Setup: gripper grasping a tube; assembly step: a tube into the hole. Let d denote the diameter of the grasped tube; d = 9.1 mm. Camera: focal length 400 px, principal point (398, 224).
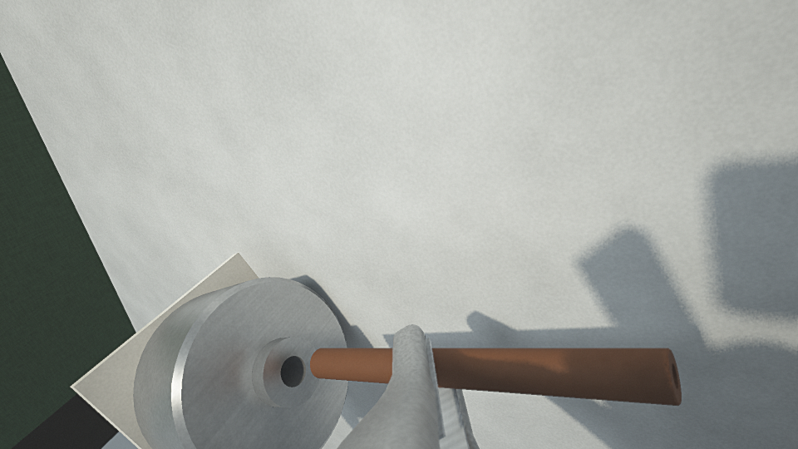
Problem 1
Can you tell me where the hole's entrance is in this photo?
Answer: (293, 371)

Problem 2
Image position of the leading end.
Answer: (321, 363)

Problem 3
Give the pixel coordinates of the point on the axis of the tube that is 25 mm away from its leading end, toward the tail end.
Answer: (379, 365)

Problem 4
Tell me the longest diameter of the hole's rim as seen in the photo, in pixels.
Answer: 32

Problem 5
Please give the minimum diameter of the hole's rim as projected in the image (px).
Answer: 25

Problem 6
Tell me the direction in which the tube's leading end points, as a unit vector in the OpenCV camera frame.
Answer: [-0.75, 0.19, 0.63]

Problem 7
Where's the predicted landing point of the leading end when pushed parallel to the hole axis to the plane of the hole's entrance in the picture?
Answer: (304, 363)

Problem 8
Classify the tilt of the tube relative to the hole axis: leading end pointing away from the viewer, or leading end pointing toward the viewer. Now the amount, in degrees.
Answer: 1° toward

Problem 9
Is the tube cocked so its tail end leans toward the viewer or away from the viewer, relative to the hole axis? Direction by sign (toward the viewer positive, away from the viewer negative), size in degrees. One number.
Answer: -1

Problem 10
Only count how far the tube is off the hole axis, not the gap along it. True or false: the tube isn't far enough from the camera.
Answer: False

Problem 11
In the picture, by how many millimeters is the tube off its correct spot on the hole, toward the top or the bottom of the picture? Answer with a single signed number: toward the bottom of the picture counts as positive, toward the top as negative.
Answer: -2.3 mm

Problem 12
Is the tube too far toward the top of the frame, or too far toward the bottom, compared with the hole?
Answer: Too far toward the top
